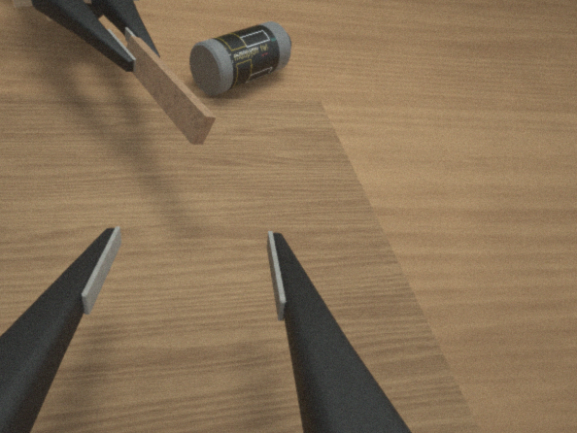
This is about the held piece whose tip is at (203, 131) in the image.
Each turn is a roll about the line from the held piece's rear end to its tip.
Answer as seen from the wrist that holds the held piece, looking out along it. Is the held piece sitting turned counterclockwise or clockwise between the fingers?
counterclockwise
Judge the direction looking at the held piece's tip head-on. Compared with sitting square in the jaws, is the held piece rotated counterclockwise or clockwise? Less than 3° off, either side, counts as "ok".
clockwise
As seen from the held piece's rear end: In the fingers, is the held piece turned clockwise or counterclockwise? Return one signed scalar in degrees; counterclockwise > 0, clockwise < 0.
20
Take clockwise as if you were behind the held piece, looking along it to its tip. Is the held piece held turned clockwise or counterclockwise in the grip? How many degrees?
counterclockwise, 20°
